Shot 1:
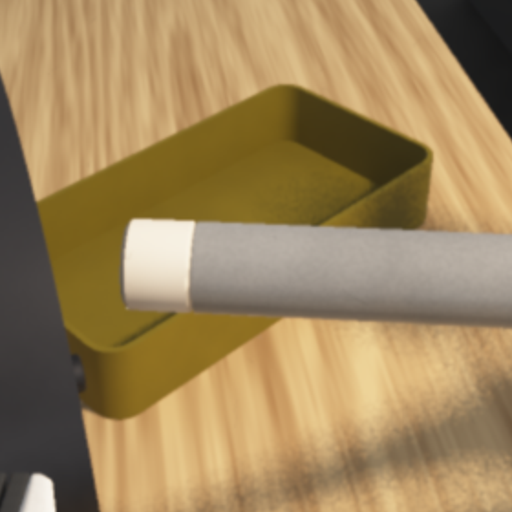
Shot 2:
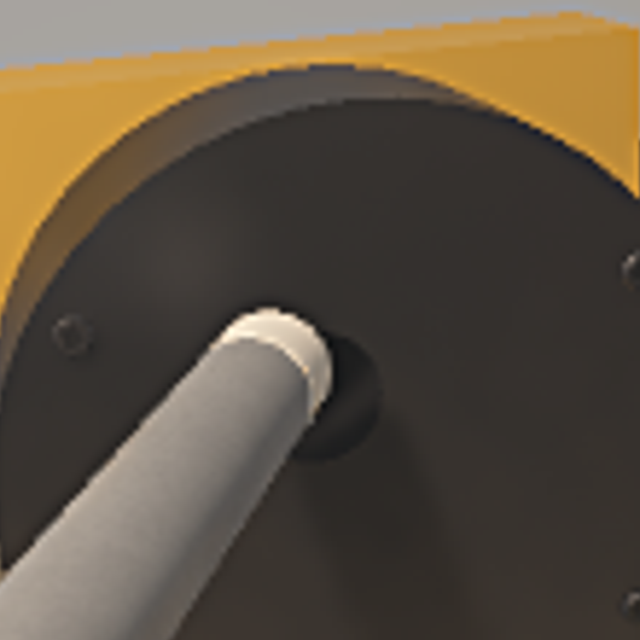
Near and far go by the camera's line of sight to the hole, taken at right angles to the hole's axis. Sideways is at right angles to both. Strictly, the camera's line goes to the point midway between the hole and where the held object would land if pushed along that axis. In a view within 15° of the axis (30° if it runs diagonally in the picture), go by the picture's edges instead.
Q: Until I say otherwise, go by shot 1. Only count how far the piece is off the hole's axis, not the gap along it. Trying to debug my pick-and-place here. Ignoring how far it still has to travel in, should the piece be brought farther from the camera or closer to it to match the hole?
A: Farther
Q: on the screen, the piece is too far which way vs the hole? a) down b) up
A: b
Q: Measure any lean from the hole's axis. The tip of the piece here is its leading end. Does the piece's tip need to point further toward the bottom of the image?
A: Yes
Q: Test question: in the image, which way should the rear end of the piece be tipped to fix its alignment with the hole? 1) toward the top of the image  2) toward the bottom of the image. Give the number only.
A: 1
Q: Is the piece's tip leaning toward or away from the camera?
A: It's leaning away from the camera.
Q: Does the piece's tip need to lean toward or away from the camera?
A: It needs to lean toward the camera.
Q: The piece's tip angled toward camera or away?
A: away
